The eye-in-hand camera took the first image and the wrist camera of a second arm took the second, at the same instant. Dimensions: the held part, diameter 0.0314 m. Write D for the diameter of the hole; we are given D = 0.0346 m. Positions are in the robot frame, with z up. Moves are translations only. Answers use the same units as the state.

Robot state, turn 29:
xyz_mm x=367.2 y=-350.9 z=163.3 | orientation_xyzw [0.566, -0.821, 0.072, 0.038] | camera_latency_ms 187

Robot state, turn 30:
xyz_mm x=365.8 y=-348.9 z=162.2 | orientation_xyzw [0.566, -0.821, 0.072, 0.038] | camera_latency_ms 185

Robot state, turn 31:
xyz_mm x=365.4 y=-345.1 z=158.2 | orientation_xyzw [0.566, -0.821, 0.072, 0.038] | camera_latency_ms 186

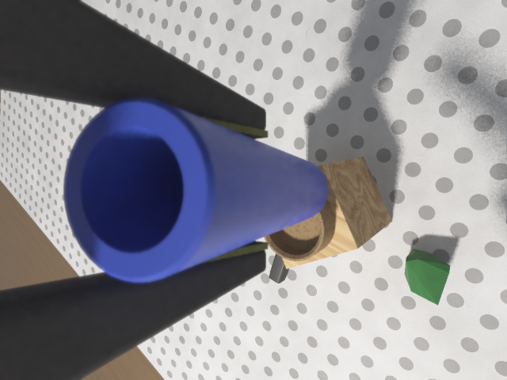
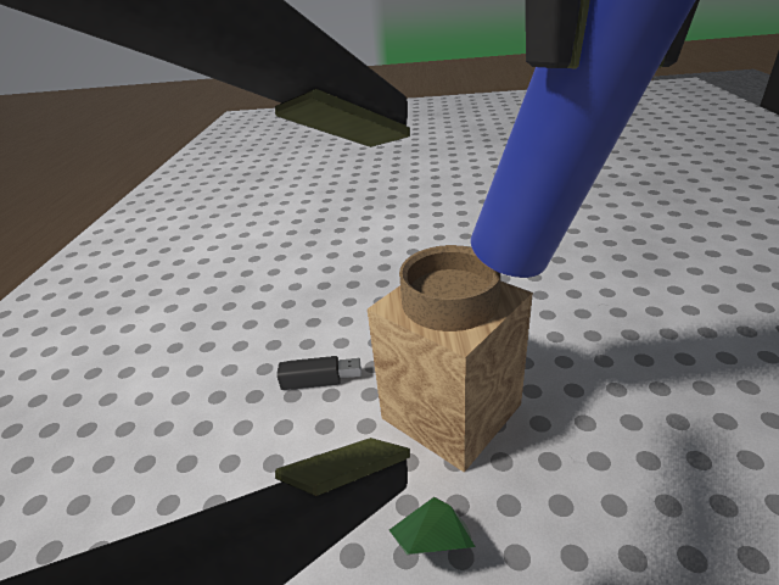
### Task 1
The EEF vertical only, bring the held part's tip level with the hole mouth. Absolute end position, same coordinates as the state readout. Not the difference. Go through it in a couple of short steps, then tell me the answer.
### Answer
Now at x=365.4 y=-345.1 z=158.2
Move by x=0.0 y=0.0 z=-7.4
x: 365.4 + 0.0 = 365.4
y: -345.1 + 0.0 = -345.1
z: 158.2 - 7.4 = 150.8
Answer: x=365.4 y=-345.1 z=150.8
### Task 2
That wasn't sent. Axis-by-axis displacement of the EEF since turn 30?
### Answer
x=-0.4 y=3.8 z=-4.0
